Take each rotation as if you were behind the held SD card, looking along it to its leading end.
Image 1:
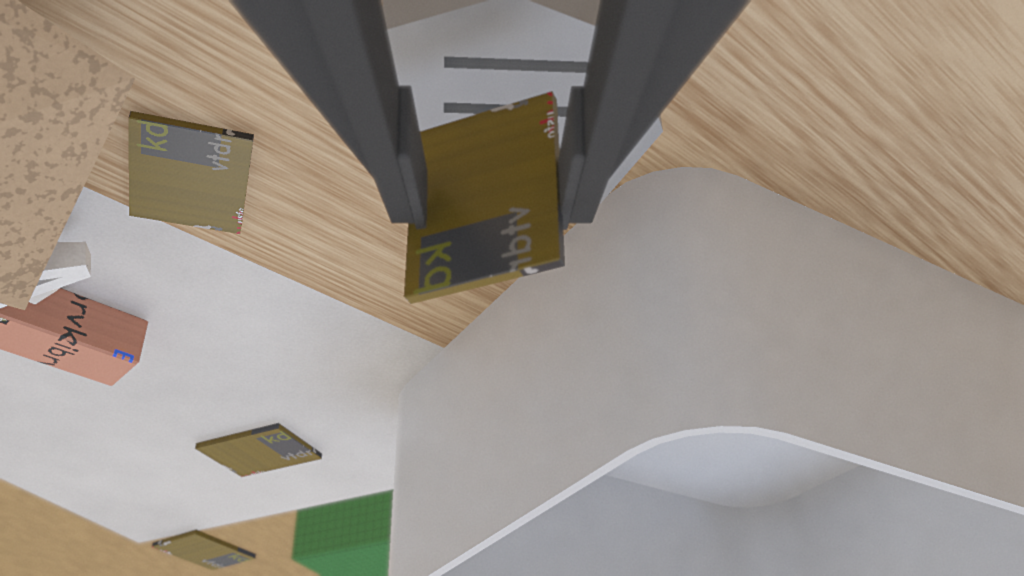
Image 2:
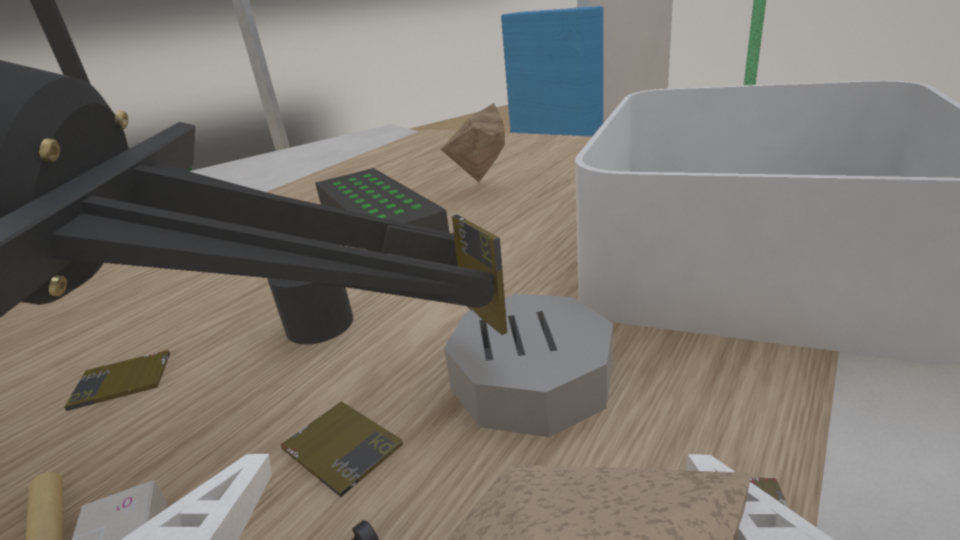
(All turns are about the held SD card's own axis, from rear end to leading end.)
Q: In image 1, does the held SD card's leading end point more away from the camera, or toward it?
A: away

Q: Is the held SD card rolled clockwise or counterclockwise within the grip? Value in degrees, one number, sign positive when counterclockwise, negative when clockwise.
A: 24
